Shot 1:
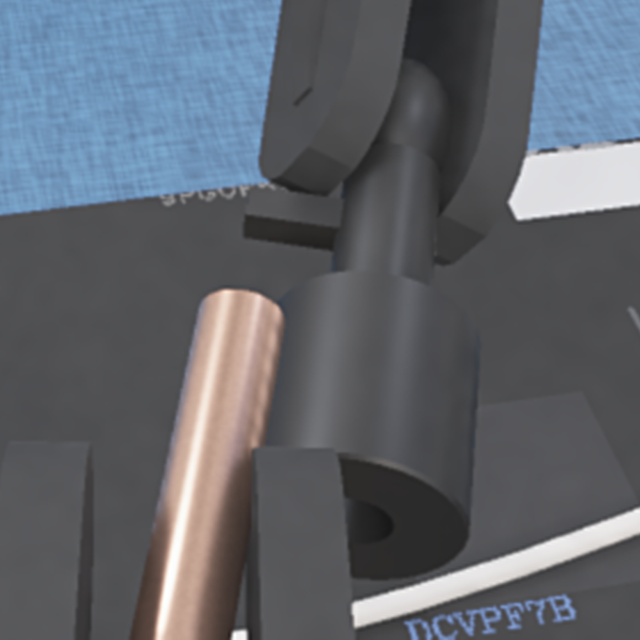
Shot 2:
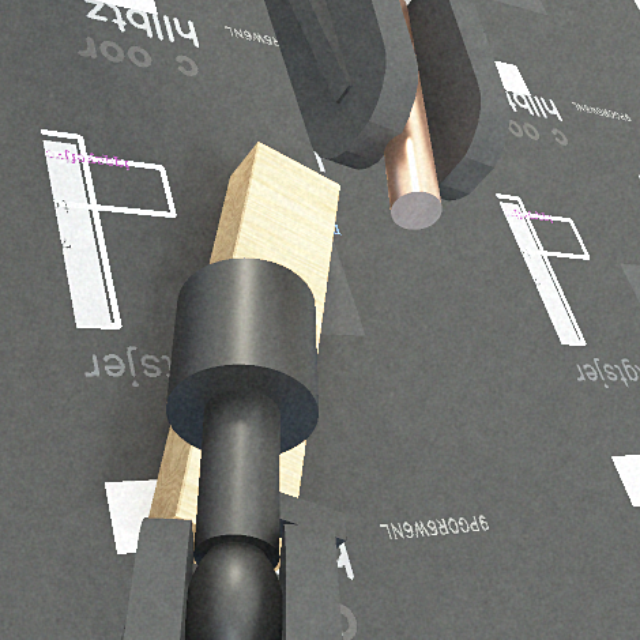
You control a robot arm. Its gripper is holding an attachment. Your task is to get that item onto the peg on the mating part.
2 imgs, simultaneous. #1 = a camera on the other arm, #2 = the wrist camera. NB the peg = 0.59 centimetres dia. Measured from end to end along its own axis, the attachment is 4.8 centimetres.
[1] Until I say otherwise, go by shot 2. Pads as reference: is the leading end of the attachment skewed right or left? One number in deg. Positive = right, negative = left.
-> 0

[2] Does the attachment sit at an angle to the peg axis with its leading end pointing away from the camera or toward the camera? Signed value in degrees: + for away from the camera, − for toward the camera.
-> 0

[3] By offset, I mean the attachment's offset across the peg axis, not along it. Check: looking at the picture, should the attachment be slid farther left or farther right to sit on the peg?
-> Farther right

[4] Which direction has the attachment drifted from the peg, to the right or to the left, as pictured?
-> It has drifted to the left.

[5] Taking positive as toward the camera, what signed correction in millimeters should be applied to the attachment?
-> +15 mm

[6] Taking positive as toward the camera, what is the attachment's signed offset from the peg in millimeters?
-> -15 mm

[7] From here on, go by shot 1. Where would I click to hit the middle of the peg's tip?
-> [241, 317]

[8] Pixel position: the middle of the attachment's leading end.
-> [352, 521]

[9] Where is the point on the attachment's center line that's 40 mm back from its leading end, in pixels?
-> [396, 143]

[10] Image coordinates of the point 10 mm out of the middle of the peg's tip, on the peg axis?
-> [262, 205]

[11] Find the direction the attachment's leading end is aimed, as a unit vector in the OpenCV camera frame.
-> [-0.18, 0.68, -0.71]

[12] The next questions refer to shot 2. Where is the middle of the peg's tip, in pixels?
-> [416, 210]

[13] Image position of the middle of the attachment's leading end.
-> [246, 306]

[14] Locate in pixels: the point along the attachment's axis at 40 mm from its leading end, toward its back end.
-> [234, 595]

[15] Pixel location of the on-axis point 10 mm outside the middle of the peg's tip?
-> [425, 270]

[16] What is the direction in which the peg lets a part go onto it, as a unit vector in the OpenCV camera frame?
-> [0.05, -0.69, 0.72]

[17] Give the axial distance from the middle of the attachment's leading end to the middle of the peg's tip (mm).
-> 0 mm

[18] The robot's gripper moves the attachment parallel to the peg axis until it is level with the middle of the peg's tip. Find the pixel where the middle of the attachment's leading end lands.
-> [246, 305]

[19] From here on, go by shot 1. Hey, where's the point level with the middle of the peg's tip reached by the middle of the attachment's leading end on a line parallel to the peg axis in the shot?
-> [352, 523]
